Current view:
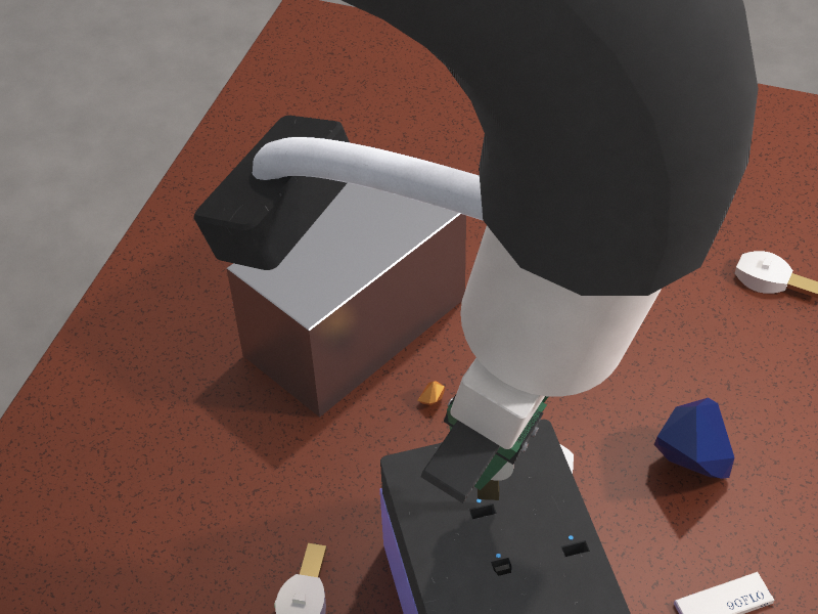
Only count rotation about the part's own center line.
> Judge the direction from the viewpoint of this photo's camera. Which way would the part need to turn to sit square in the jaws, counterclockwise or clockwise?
Clockwise
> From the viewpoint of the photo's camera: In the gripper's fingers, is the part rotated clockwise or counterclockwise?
Counterclockwise
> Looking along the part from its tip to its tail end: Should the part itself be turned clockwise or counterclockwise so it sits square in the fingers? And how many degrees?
Counterclockwise, 26°
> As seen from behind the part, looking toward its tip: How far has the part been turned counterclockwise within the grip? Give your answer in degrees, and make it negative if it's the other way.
26
